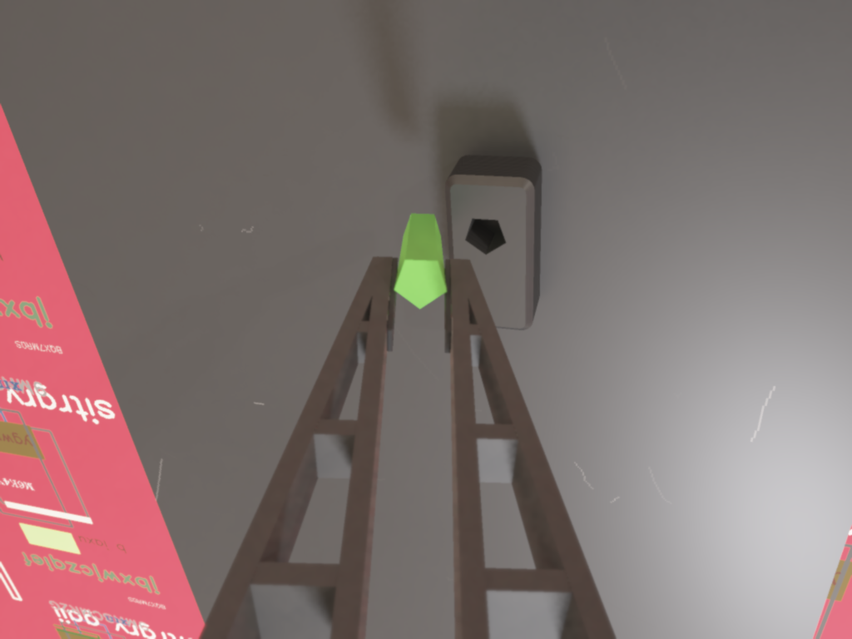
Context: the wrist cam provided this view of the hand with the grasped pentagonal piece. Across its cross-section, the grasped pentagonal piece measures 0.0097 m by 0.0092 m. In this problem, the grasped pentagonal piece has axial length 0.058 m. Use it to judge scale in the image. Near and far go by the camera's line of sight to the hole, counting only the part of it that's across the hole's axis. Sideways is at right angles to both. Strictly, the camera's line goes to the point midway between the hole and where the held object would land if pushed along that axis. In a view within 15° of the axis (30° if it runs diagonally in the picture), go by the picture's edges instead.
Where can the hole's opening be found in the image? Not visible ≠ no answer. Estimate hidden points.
(485, 235)
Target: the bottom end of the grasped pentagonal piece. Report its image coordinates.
(422, 229)
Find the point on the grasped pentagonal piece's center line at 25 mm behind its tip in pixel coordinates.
(421, 248)
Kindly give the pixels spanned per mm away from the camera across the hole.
3.4
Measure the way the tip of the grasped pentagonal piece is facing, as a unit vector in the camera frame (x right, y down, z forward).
[0.00, -0.28, 0.96]
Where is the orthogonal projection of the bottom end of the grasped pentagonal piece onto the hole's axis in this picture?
(482, 242)
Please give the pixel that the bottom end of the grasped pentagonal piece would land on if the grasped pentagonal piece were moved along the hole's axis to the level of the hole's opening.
(426, 223)
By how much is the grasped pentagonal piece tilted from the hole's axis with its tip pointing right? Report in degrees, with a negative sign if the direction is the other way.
-6
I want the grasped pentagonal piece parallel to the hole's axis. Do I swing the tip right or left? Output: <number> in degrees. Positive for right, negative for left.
6
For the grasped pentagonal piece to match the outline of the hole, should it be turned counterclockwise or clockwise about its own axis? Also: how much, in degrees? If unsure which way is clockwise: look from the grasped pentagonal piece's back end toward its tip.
3 degrees counterclockwise
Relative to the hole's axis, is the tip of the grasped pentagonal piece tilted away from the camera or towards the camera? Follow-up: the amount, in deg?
23 degrees away
